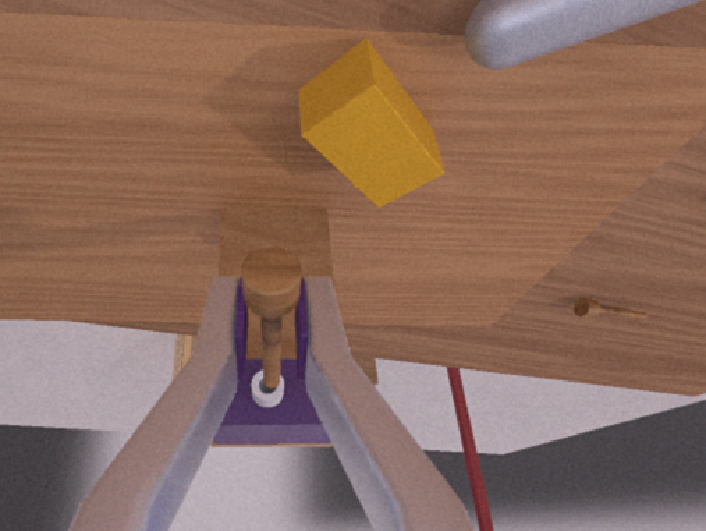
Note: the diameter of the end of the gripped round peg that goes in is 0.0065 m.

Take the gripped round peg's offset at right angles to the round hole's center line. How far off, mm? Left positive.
-1.4 mm
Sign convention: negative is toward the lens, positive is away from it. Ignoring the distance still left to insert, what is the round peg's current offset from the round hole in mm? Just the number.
-2.3
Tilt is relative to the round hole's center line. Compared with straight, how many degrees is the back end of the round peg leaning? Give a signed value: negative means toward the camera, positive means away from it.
+5°
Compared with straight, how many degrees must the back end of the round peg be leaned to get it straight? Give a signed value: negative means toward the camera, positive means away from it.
-5°
